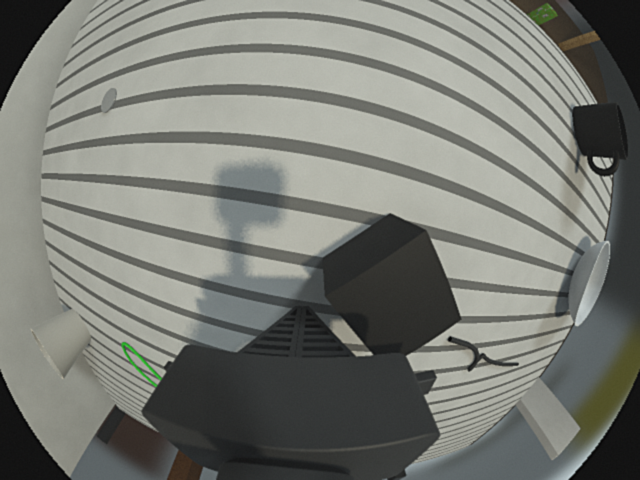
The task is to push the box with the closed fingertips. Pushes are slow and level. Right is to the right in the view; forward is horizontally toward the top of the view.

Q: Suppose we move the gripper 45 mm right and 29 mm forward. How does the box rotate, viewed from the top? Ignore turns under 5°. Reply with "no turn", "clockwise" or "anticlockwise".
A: clockwise
